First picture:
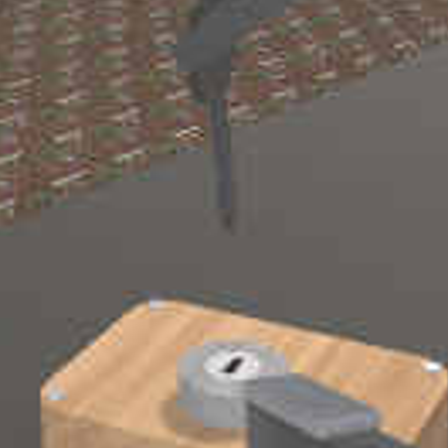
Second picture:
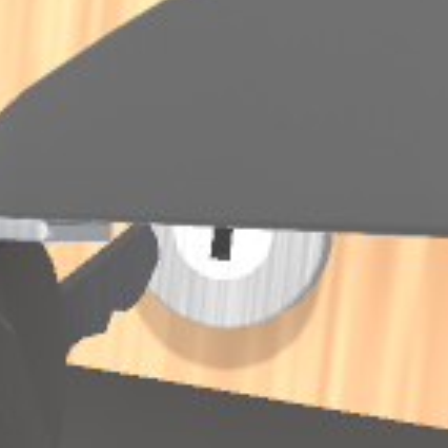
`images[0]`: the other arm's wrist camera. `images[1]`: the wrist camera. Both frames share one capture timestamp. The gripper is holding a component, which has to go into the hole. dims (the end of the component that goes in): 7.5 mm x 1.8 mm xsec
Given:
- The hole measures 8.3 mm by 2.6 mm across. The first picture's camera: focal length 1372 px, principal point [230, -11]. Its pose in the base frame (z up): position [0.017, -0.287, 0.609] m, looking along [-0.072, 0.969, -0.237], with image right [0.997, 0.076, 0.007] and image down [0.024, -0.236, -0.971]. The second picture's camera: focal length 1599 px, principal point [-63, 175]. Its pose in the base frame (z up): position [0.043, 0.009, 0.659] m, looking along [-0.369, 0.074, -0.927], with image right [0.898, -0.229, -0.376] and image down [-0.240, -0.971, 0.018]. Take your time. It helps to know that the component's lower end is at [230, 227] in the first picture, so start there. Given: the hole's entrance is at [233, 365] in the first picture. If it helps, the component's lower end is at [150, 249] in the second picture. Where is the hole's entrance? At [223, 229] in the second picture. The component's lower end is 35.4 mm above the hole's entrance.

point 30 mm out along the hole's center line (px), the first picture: [234, 248]
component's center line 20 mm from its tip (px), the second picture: [95, 297]
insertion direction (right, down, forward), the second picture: [0.38, -0.02, 0.93]
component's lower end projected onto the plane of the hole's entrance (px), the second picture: [216, 233]
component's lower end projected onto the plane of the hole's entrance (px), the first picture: [229, 366]
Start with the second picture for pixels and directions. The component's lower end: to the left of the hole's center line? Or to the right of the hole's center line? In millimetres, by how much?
1 mm left
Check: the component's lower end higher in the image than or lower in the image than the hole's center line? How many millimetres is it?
1 mm lower
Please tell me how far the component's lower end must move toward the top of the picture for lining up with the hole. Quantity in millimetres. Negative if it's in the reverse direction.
1
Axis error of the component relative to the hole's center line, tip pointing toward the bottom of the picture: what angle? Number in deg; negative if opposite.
-11
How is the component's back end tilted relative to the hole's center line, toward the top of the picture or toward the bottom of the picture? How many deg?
11° down
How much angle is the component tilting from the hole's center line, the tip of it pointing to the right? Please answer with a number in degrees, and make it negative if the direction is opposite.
2
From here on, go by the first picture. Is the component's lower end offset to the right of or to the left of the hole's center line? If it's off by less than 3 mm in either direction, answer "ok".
ok
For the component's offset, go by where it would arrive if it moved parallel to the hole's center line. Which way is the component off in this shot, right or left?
It's off to the left.
